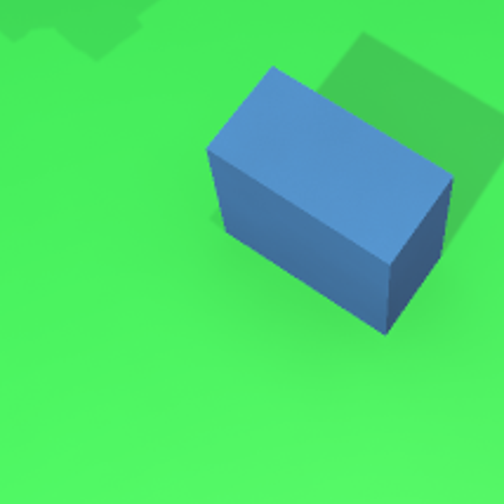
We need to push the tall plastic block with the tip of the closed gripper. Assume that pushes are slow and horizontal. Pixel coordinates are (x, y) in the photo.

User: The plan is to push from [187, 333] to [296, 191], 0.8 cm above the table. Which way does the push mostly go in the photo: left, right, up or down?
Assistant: up

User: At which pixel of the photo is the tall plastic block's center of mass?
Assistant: [331, 206]

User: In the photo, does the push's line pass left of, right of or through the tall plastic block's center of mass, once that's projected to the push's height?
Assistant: Left of it

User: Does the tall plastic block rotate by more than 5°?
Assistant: Yes.
